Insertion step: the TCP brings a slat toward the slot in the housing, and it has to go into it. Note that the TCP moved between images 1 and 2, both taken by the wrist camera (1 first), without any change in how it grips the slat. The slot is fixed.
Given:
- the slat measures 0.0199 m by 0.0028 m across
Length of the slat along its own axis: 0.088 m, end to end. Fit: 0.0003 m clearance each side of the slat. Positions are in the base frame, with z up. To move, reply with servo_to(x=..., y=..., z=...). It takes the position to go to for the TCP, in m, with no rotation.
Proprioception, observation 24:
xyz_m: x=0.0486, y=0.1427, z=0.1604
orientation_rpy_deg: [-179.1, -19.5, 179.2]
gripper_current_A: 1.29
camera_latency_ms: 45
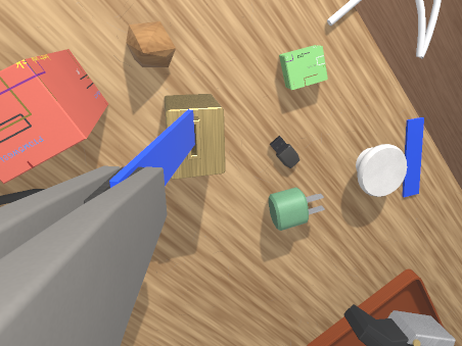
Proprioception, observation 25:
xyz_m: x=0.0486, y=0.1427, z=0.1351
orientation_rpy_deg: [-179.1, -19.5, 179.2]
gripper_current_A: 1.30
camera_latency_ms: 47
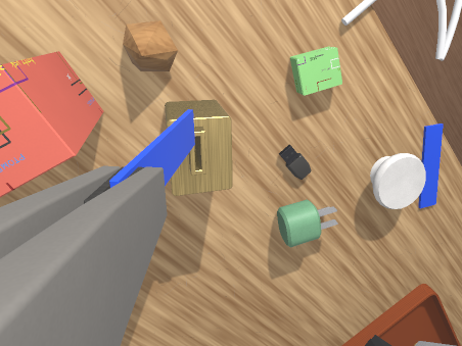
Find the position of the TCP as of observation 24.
x=0.0486, y=0.1427, z=0.1604
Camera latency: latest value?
47 ms
